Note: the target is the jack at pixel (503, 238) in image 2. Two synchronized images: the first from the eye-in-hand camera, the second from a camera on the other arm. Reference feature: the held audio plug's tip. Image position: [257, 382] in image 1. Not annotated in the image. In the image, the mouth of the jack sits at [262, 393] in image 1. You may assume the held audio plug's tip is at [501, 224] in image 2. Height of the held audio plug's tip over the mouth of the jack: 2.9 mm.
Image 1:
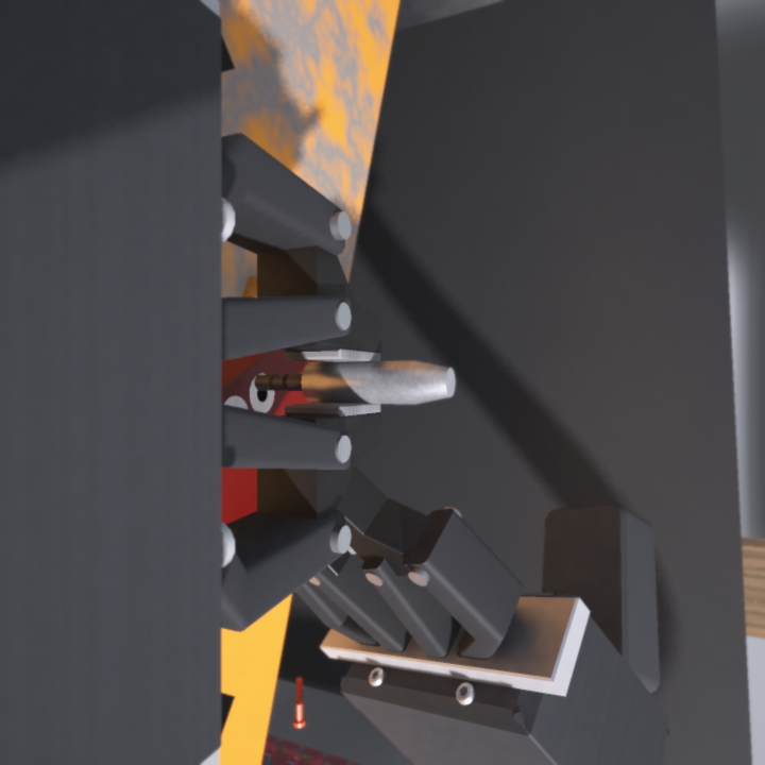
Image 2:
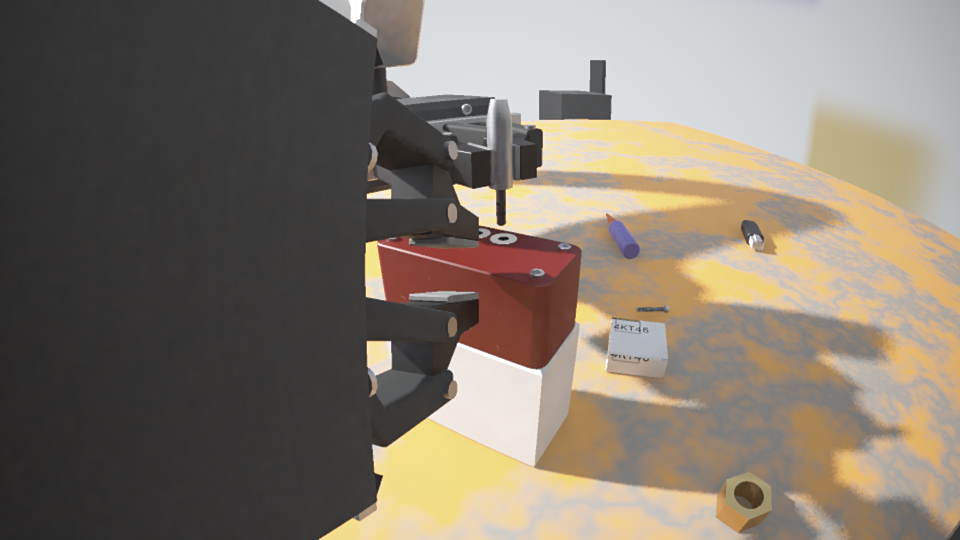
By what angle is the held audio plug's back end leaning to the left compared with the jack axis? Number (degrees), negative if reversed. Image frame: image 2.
0
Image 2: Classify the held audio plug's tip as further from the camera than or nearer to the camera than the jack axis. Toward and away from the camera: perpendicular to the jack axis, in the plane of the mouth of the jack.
Further
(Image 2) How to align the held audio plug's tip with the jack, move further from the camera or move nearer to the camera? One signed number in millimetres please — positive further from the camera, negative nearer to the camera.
-5.9
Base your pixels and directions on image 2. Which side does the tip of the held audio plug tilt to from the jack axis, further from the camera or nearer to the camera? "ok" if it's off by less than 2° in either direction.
ok
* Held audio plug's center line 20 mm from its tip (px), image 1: [337, 382]
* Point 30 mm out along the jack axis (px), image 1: [380, 394]
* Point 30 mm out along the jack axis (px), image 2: [502, 152]
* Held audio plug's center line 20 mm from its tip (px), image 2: [500, 169]
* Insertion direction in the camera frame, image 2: [0.03, 0.89, 0.46]
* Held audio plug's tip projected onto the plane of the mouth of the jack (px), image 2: [501, 232]
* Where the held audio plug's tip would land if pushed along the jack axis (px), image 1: [247, 382]
